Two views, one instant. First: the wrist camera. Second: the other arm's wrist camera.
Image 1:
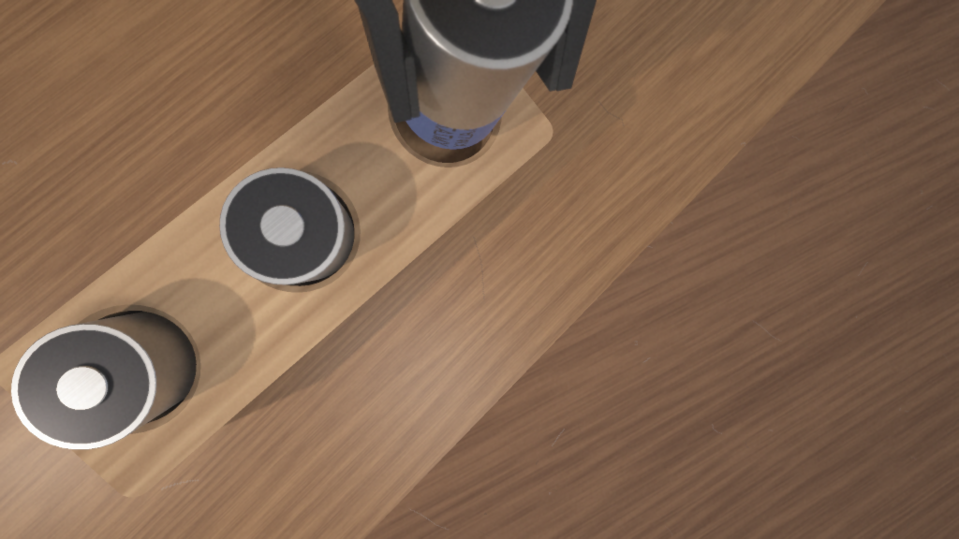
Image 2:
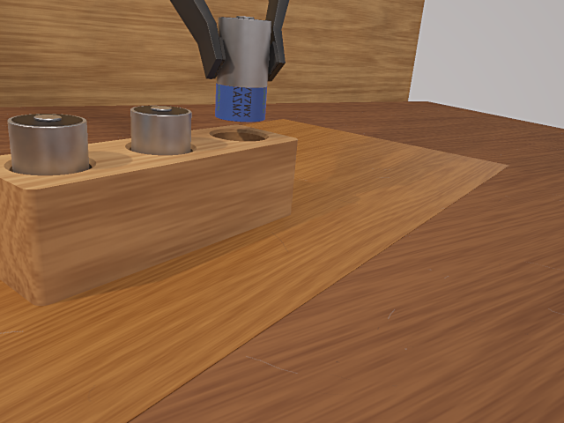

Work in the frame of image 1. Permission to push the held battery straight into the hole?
Yes. It's lined up and straight, so push it straight in.
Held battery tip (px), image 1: [450, 98]
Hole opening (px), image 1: [446, 110]
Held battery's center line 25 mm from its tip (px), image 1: [462, 63]
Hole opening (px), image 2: [239, 134]
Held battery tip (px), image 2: [240, 117]
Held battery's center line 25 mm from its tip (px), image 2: [242, 78]
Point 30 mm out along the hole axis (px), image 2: [241, 88]
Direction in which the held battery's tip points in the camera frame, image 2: [-0.08, 0.94, 0.34]
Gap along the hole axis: 11.4 mm
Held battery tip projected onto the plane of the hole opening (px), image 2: [239, 134]
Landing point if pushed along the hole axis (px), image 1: [446, 110]
